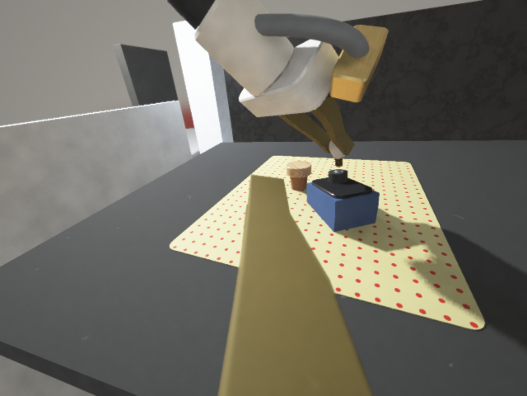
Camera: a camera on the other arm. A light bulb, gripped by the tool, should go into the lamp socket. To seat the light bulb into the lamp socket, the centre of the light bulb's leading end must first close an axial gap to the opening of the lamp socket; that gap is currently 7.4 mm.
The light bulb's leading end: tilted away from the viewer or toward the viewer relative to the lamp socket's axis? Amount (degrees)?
Hard to tell from this view: probably between 6.0° toward and 21.0° away. A closer look or another angle would help.
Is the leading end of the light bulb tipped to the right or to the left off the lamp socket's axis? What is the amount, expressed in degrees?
0.0°
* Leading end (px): (338, 166)
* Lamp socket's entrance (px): (337, 171)
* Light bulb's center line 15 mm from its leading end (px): (338, 155)
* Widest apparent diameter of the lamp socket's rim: 10 px
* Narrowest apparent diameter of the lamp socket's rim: 3 px
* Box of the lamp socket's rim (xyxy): [332, 170, 343, 172]
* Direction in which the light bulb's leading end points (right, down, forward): [0.10, 0.93, 0.35]
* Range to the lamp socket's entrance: 32.0 cm
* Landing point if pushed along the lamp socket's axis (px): (338, 171)
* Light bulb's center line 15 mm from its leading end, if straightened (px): (338, 155)
